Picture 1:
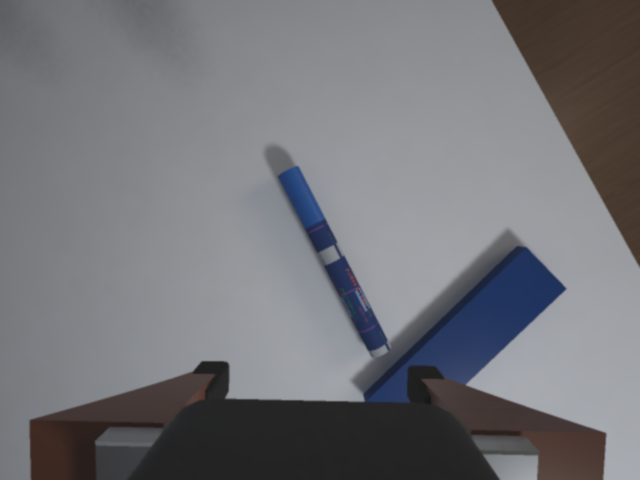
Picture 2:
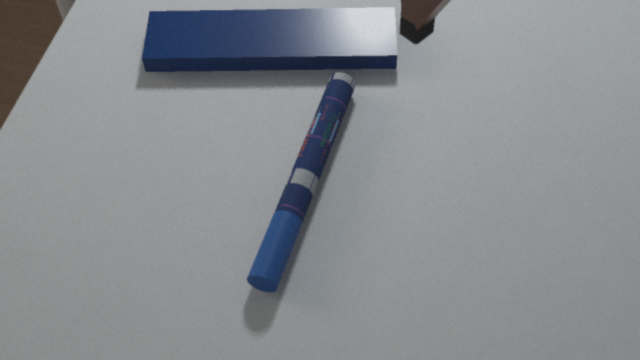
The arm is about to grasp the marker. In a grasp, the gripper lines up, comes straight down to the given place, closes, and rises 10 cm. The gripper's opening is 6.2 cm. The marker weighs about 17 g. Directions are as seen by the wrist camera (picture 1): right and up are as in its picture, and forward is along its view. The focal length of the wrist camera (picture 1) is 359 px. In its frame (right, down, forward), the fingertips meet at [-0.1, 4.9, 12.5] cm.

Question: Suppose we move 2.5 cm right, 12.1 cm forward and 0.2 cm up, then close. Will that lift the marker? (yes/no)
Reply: no
